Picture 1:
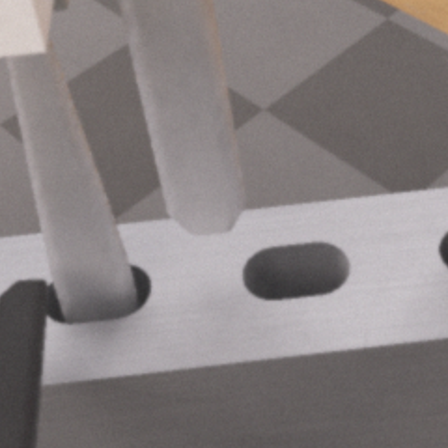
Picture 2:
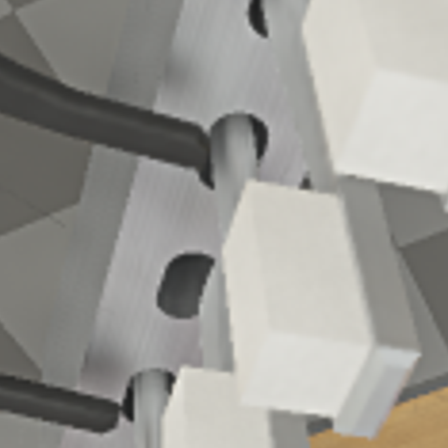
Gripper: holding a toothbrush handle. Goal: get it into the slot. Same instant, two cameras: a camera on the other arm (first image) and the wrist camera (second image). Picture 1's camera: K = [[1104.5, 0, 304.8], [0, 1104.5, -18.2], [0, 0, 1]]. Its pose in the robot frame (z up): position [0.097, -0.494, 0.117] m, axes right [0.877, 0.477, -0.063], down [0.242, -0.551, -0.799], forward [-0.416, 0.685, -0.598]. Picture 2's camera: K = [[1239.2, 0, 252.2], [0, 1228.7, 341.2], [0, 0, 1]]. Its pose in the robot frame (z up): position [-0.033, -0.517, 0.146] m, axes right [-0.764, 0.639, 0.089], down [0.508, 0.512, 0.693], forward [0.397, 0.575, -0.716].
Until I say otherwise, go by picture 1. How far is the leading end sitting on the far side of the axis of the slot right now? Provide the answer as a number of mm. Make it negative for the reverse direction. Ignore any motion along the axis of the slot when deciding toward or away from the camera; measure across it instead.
+2.1
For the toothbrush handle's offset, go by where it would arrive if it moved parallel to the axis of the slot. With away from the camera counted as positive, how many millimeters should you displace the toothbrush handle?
-2.1 mm
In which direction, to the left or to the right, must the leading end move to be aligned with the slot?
Right
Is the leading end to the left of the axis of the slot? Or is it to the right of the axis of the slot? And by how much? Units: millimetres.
Left, 9.9 mm
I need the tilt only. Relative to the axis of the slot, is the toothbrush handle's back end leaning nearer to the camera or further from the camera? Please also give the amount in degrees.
Nearer, 1°
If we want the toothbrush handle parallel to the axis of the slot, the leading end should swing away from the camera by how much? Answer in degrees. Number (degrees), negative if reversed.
-1
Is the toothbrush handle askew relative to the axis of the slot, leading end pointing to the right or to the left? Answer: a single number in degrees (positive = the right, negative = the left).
+1
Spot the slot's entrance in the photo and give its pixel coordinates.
(296, 270)
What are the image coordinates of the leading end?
(210, 226)
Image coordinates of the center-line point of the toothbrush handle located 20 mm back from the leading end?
(188, 111)
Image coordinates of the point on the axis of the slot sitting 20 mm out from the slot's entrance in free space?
(284, 161)
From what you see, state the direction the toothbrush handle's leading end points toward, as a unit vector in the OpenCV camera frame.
[0.08, 0.79, 0.61]
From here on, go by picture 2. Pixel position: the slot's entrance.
(188, 286)
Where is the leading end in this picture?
(218, 275)
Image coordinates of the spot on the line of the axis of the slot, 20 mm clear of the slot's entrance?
(195, 377)
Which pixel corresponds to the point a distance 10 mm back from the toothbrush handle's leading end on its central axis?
(222, 321)
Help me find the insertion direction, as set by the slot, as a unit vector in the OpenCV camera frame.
[-0.09, -0.69, 0.72]
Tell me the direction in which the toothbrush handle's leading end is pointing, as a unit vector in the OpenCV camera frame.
[-0.08, -0.68, 0.73]
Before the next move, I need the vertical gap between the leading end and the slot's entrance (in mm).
8.4 mm
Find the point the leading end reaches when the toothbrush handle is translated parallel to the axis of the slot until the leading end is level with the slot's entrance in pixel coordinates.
(214, 238)
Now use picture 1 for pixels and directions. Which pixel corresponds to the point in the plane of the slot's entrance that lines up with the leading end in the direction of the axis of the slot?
(218, 269)
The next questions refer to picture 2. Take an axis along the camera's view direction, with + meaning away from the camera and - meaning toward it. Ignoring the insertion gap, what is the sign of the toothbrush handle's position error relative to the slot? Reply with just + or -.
-
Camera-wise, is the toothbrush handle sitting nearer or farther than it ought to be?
nearer
